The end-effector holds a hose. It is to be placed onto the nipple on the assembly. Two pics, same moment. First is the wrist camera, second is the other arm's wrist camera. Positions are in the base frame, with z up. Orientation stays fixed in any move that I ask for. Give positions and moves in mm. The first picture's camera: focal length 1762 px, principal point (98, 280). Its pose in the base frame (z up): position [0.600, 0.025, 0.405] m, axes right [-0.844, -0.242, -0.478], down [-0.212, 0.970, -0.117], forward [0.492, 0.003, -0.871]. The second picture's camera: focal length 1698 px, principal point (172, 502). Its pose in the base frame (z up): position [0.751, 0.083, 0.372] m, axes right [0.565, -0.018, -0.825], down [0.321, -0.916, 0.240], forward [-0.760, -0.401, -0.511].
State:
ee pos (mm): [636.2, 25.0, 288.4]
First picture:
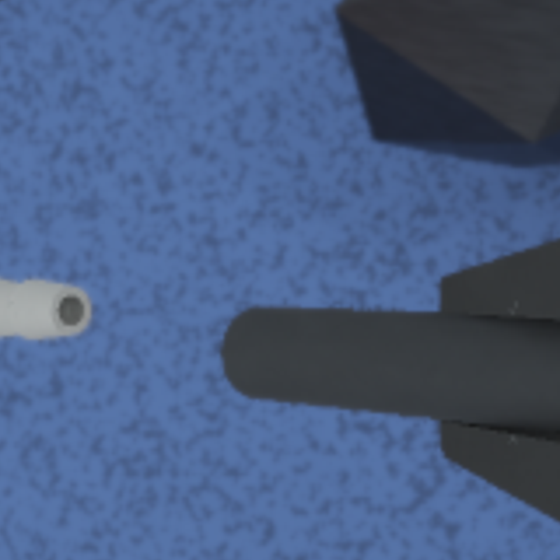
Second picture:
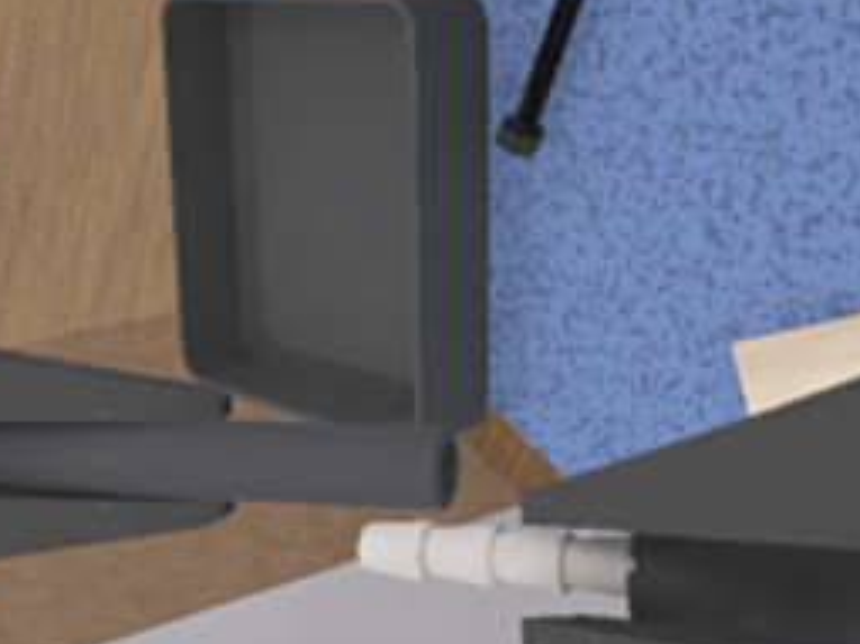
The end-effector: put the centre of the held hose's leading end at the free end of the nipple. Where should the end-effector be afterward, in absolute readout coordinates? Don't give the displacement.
[644.3, 25.1, 304.0]
